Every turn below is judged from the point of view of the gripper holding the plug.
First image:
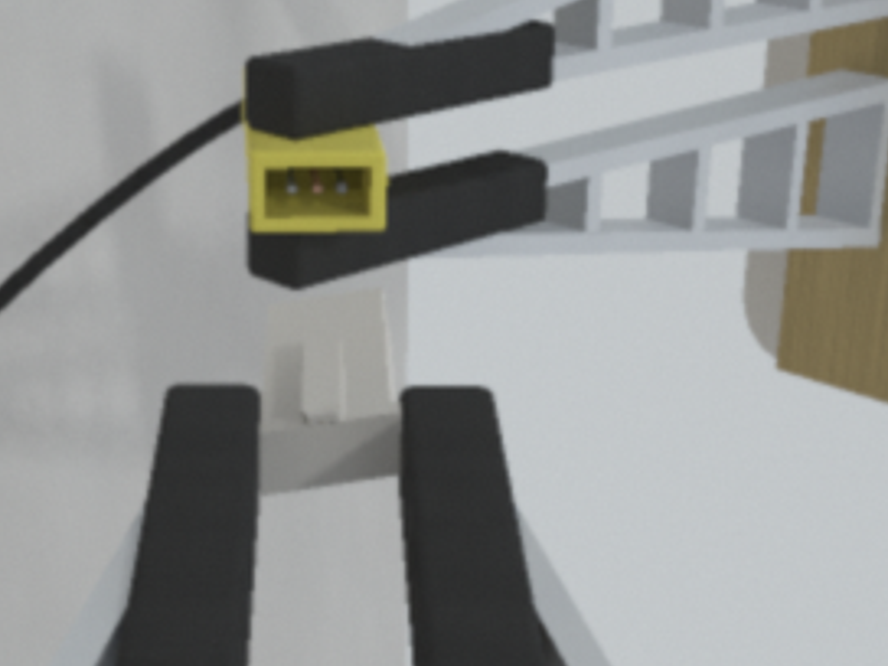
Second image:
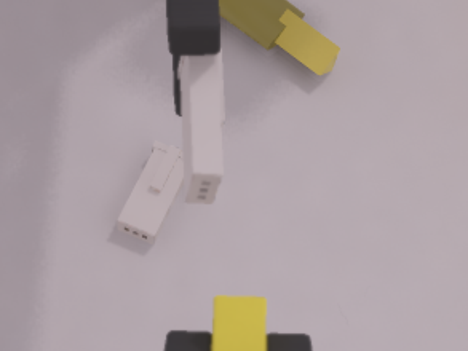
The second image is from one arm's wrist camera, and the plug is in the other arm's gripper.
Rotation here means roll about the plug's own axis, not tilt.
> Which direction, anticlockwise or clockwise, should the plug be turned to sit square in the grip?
Clockwise
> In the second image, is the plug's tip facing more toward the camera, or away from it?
Toward
